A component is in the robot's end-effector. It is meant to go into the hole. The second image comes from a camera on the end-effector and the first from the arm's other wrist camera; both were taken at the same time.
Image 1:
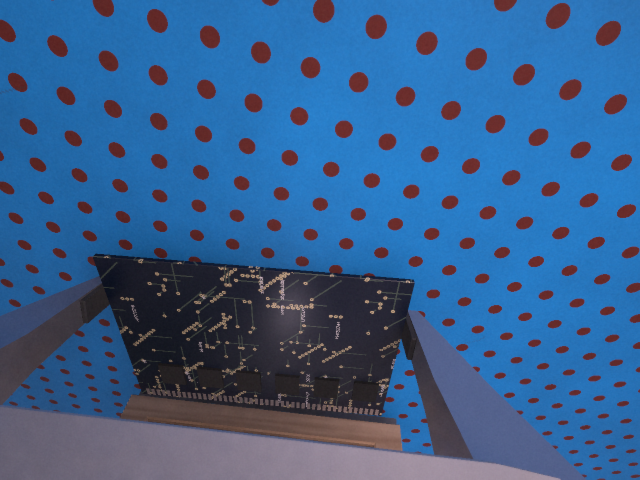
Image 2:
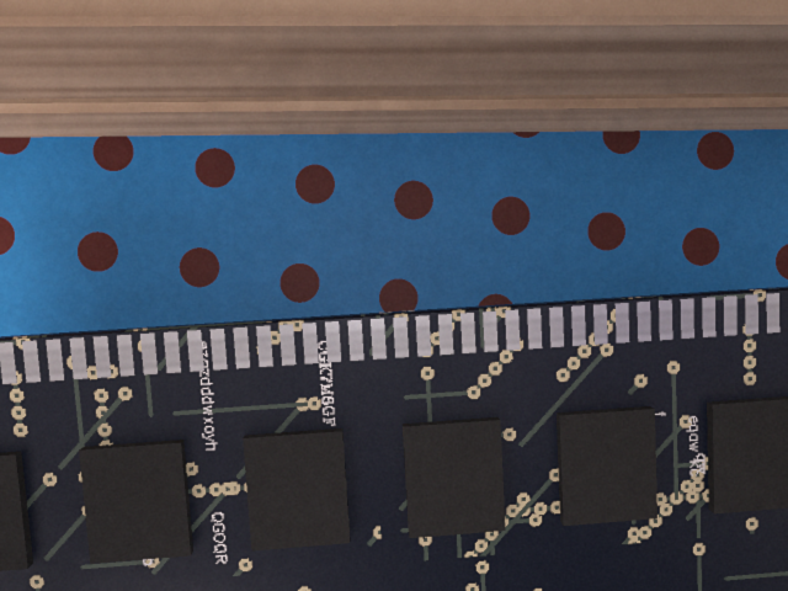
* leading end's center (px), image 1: (261, 403)
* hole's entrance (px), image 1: (259, 434)
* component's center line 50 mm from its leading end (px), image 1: (254, 309)
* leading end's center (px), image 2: (403, 311)
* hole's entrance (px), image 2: (401, 103)
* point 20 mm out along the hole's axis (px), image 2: (406, 343)
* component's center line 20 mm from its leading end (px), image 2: (415, 527)
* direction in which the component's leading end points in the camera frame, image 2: [-0.06, -0.99, -0.09]
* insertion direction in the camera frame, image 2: [-0.02, -1.00, -0.01]
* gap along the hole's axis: 17.4 mm
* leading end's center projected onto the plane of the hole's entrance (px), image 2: (399, 116)
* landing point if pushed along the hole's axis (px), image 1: (261, 424)

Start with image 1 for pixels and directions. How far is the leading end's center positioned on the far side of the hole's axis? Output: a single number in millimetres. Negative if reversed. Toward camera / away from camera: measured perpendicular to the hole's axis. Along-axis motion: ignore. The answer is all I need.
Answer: +4.1

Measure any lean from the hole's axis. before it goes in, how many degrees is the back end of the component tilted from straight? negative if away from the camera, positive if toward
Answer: -5°

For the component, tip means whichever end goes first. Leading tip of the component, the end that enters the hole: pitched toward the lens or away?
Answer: Toward the lens

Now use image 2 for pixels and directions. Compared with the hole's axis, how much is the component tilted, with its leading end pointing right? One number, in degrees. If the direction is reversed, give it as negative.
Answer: -2

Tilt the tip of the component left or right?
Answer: Right

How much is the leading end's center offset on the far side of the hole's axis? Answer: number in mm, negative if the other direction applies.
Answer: +4.2
